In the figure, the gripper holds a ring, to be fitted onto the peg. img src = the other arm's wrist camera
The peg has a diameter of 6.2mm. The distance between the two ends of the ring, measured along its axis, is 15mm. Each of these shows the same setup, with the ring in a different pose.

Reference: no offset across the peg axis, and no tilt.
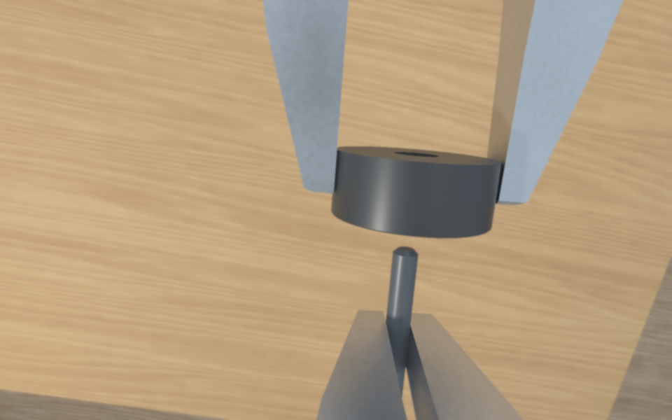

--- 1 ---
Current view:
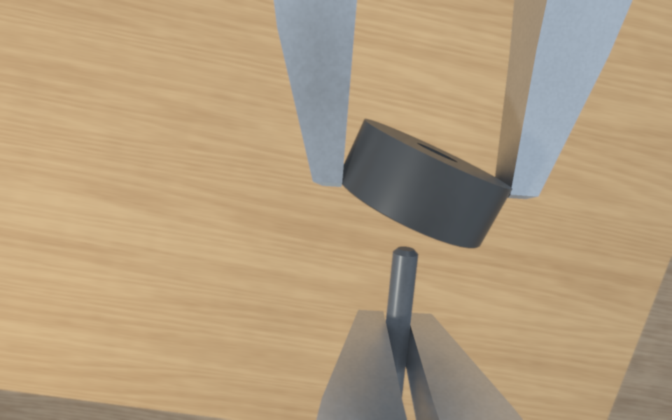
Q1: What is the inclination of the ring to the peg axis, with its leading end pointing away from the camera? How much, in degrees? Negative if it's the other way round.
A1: 1.1

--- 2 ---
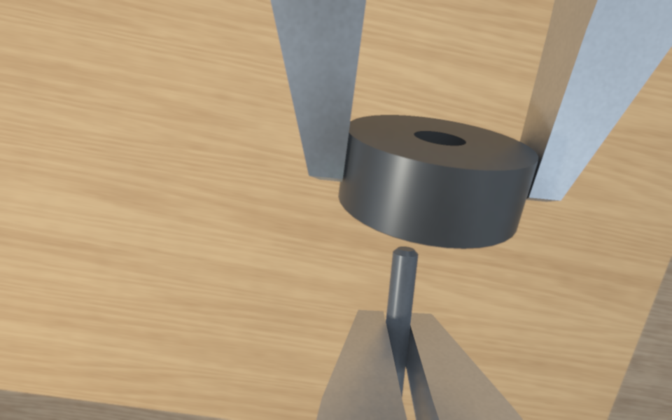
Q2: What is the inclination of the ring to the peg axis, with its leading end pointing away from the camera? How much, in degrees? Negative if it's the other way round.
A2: 11.5

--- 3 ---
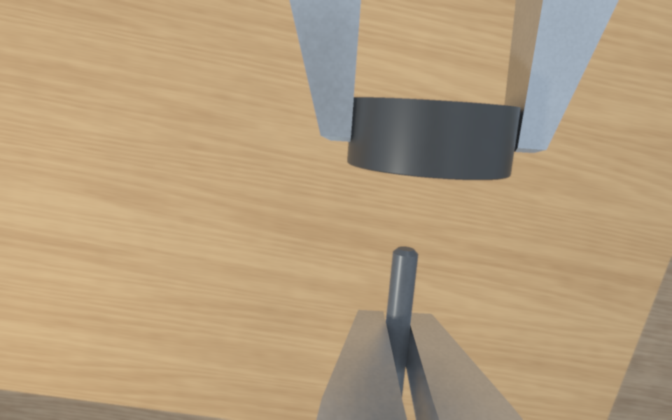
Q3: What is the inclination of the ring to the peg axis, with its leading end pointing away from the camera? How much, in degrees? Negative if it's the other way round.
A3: 0.2

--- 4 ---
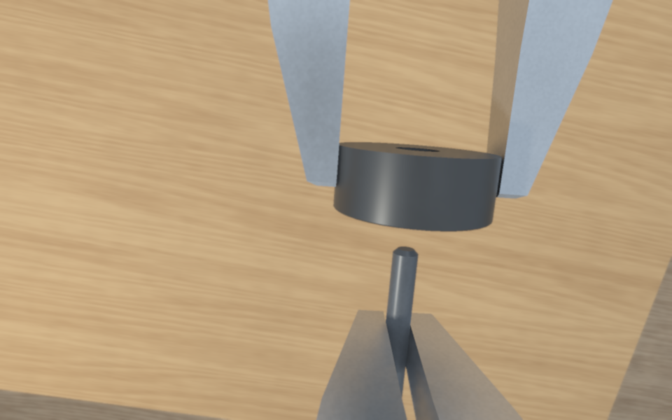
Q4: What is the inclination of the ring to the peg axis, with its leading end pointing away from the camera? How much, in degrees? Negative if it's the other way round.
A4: 0.0

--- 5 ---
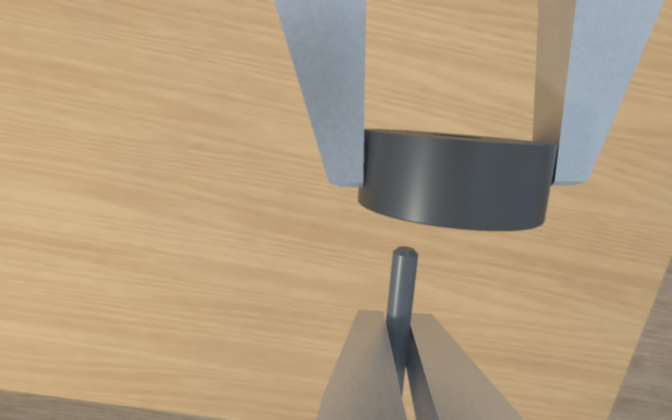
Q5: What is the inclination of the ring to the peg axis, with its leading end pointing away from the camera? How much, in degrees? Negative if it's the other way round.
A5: 0.0

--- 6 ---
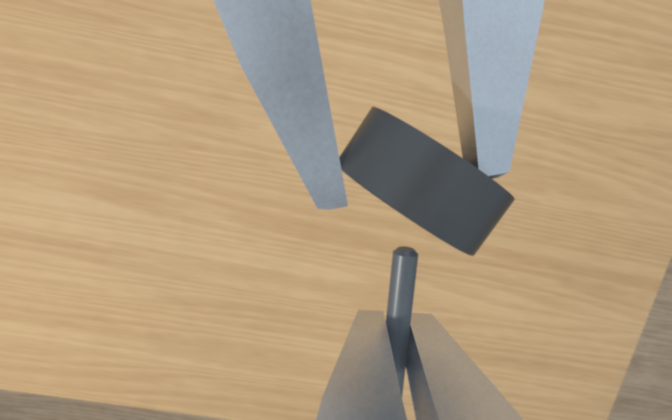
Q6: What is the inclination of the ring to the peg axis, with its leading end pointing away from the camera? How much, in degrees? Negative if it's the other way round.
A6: -6.9

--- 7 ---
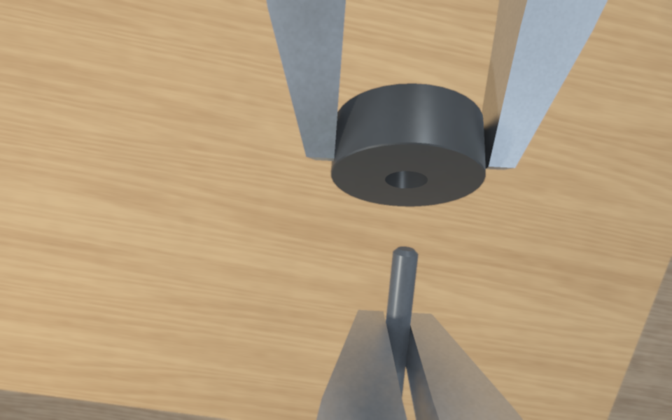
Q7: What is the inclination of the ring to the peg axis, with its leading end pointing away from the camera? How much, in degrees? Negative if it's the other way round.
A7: -31.5
